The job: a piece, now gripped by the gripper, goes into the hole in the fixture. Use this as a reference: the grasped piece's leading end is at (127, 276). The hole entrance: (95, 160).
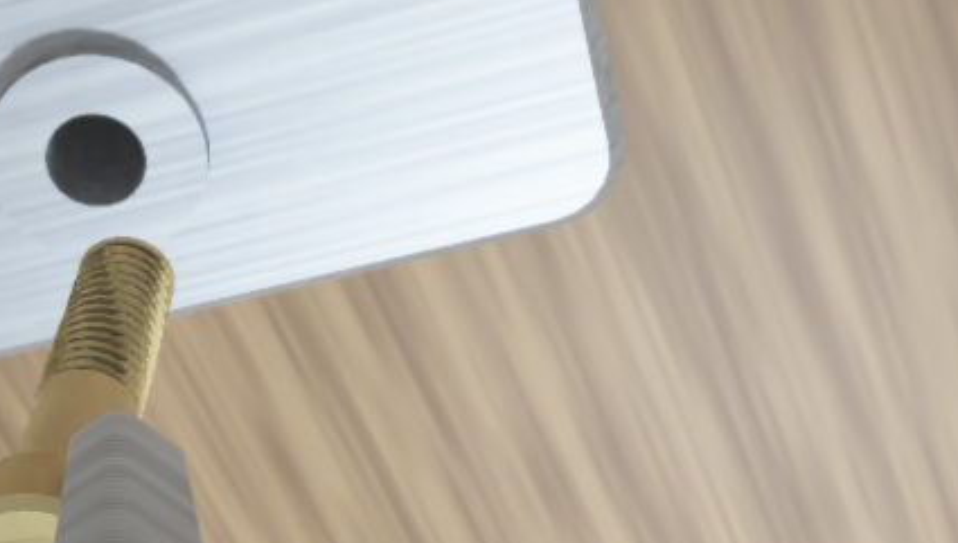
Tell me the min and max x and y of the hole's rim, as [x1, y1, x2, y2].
[45, 114, 146, 206]
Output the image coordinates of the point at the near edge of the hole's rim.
(105, 115)
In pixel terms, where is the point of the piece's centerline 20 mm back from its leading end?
(82, 425)
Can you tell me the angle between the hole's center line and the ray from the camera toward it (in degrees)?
27
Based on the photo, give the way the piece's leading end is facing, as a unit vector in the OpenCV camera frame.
[0.14, -0.63, 0.76]
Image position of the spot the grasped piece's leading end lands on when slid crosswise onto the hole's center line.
(64, 291)
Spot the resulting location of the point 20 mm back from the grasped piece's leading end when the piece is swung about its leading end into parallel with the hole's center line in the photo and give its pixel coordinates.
(101, 412)
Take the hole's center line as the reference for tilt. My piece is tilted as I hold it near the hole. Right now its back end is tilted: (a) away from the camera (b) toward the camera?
a
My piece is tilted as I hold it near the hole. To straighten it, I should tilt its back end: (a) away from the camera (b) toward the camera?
b
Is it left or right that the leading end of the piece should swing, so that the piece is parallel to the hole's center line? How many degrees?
3° left
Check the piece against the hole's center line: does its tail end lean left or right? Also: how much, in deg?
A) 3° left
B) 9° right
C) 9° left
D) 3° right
A
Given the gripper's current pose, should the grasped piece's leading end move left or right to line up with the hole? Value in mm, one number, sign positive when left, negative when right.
4.7
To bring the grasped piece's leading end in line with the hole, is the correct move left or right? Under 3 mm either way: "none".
Left
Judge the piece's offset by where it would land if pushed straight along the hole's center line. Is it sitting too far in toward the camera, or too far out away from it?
Too far in toward the camera
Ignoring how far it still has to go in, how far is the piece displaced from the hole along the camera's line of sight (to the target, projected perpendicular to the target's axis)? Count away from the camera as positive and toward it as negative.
-2.6 mm
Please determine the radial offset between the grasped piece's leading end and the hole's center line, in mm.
5.4
